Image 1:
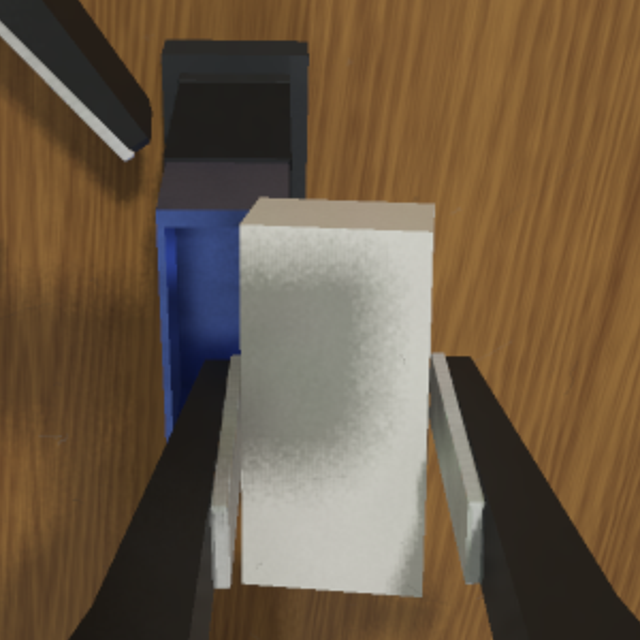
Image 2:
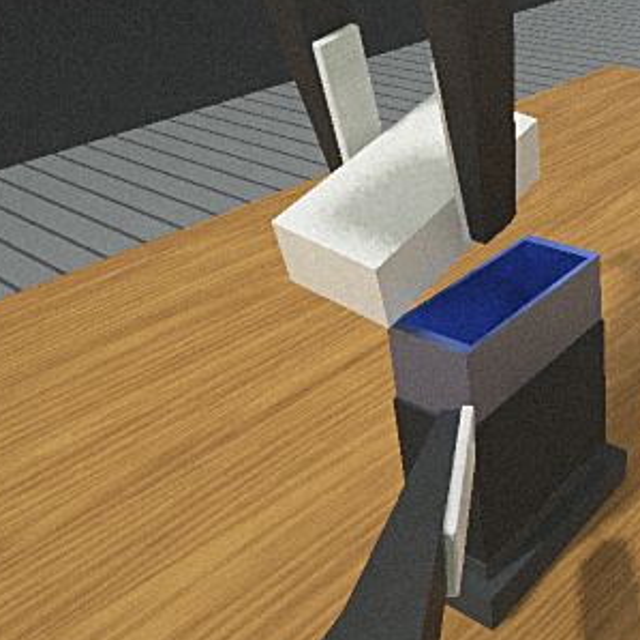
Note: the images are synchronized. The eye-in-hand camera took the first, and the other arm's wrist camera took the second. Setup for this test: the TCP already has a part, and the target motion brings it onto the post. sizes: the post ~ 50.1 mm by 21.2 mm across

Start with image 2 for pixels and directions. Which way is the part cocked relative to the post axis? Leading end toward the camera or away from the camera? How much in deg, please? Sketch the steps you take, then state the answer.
Leading end at x=422, y=226
10 mm back along its center line: x=416, y=191
If it were straight, that would be at x=418, y=185
The difference has a component of 4.9 px toward the camera
At about 1.74 px/mm, that's 4.9 / 1.74 = 2.8 mm
Its back end leans asin(2.8 / 10) = 16° that way, so its leading end points away from the camera
So: 16° away
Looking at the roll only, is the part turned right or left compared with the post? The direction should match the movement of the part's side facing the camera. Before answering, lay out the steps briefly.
Across its leading end, its midline runs from x=377, y=206 to x=471, y=246
Matched to the post, that would run from x=378, y=205 to x=470, y=247
So it's rolled about 2° right
So: right
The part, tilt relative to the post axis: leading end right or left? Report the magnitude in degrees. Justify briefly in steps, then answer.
Leading end at x=422, y=226
10 mm back along its center line: x=416, y=191
If it were straight, that would be at x=418, y=185
The difference has a component of 1.6 px left
At about 4.61 px/mm, that's 1.6 / 4.61 = 0.3 mm
Its back end leans asin(0.3 / 10) = 2° that way, so its leading end points right
So: 2° right
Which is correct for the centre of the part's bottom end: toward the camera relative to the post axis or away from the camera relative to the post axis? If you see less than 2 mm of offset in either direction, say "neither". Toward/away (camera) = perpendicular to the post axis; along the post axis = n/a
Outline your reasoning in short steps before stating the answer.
Image 2: leading end at x=422, y=226, post at x=500, y=287
Image 1: leading end at x=344, y=371, post at x=224, y=342
Let g be the gap along the axis, d the offset away from image 2's camera, and s the offset to the right in image 2
s ≈ -16.0 mm
In image 2 it looks 14.9 mm out along the axis: 0.88 g + 0.48 d + 0.02 s = 14.9
In image 1 it looks 19.3 mm across the axis (right is positive): 0.72 d - 0.69 s = 19.3
Solving: g = 11.0 mm, d = 11.5 mm
So: away
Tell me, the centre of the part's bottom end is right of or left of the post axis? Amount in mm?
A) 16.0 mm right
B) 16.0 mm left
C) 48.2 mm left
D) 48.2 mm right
B
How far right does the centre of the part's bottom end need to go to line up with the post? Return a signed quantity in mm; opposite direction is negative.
16.0
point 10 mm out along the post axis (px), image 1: x=222, y=378
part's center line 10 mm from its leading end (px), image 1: x=338, y=397
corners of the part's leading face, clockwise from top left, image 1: x=260, y=197, x=435, y=203, x=425, y=537, x=261, y=525
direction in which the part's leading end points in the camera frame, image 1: [0.11, -0.20, 0.97]
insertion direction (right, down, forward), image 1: [-0.04, -0.43, 0.90]
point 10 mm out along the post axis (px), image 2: x=497, y=246
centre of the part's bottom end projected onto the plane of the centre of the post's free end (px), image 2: x=427, y=270
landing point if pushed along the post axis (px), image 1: x=340, y=331
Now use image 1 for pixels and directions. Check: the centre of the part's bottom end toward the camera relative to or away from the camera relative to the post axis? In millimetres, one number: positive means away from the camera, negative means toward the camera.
-1.8
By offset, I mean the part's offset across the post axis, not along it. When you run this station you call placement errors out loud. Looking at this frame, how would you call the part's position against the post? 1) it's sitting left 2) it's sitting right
2
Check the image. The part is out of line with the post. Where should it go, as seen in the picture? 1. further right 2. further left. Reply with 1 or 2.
2
